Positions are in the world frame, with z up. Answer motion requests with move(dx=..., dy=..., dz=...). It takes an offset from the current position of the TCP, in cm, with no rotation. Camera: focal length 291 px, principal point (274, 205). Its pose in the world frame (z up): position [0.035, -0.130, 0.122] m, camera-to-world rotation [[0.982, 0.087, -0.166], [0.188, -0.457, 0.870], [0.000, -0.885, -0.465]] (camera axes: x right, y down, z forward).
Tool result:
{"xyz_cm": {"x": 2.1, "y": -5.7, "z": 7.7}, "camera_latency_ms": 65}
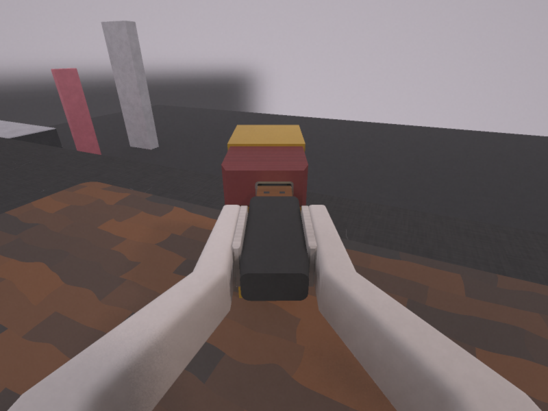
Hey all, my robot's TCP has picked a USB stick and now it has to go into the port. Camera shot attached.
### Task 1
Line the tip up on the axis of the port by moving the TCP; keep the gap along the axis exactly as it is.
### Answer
move(dx=0.0, dy=0.0, dz=0.0)
